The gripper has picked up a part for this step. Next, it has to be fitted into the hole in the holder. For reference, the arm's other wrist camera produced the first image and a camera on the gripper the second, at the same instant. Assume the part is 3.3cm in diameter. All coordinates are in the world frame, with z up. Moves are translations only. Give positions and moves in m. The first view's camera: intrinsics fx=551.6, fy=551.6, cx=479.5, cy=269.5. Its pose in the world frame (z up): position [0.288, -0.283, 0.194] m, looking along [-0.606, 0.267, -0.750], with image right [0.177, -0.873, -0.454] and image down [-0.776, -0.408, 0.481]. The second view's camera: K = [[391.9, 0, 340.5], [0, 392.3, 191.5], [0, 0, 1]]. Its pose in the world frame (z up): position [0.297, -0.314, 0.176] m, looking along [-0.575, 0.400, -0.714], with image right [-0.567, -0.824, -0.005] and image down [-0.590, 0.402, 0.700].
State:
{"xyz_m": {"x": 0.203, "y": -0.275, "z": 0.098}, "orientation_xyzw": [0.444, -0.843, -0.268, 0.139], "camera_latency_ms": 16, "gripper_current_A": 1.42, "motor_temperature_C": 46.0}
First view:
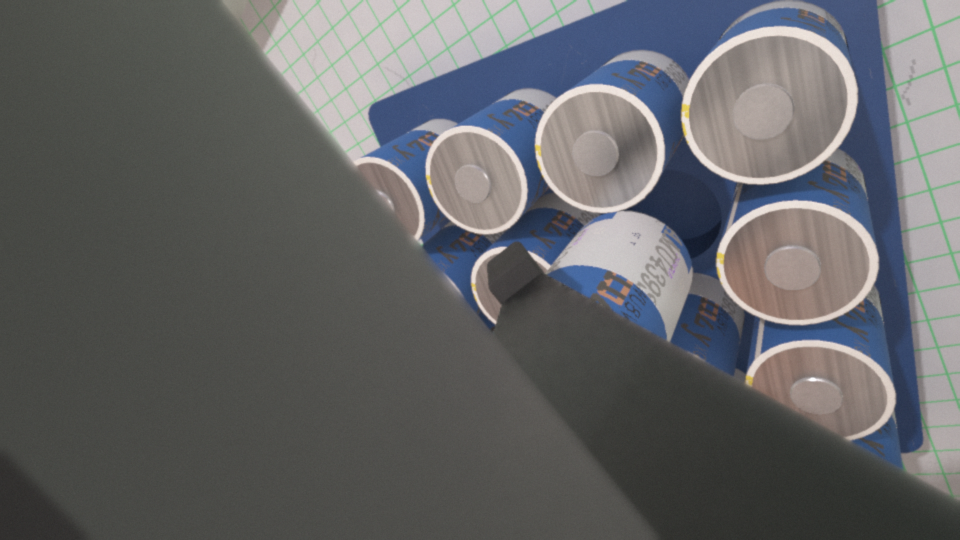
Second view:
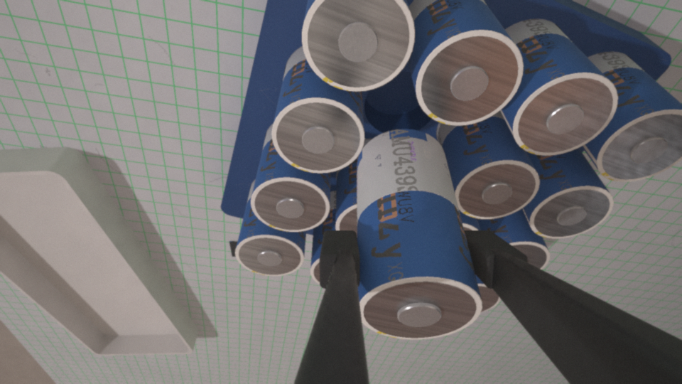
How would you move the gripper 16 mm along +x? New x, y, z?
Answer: {"x": 0.219, "y": -0.275, "z": 0.098}

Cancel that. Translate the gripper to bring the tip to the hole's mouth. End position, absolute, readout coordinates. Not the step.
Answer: {"x": 0.200, "y": -0.278, "z": 0.056}
